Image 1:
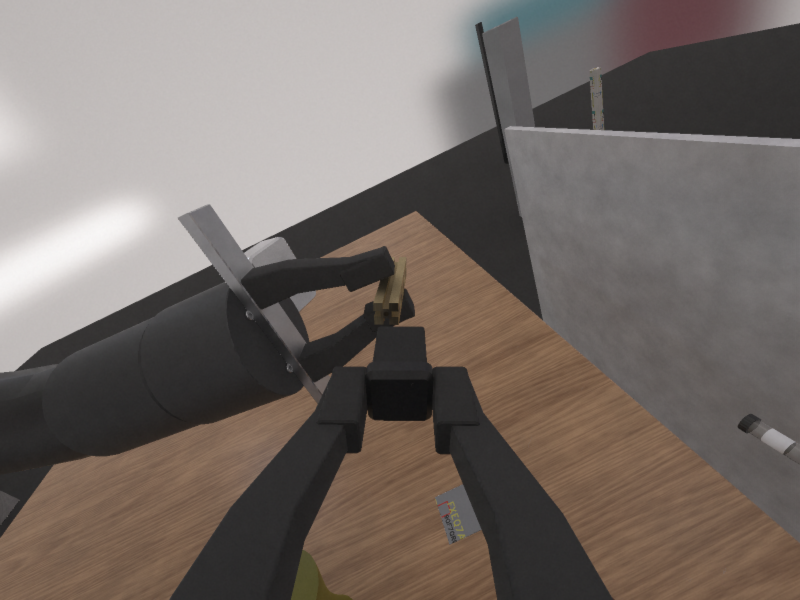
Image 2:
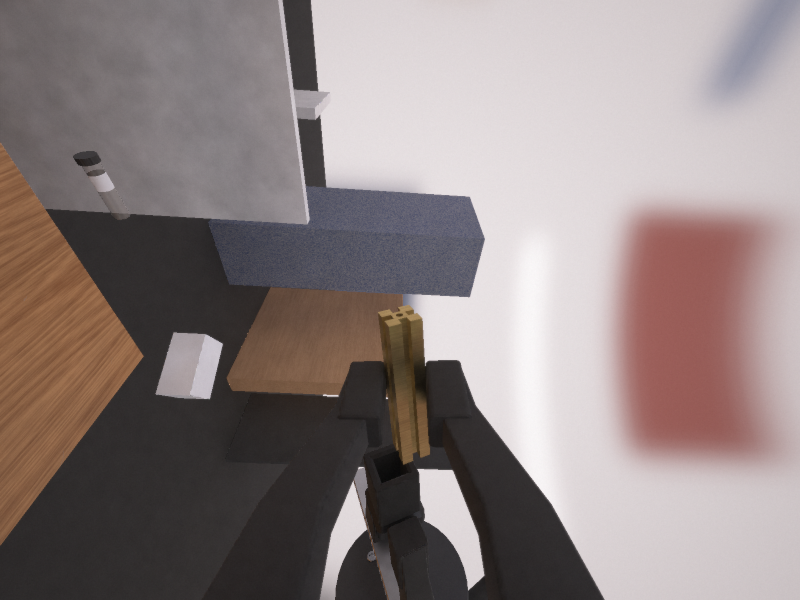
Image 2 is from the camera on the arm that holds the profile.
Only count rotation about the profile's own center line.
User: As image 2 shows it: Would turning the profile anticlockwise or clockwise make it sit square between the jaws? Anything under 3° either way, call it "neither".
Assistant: clockwise
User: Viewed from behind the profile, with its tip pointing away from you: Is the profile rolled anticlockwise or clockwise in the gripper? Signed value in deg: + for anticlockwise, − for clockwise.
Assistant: 23
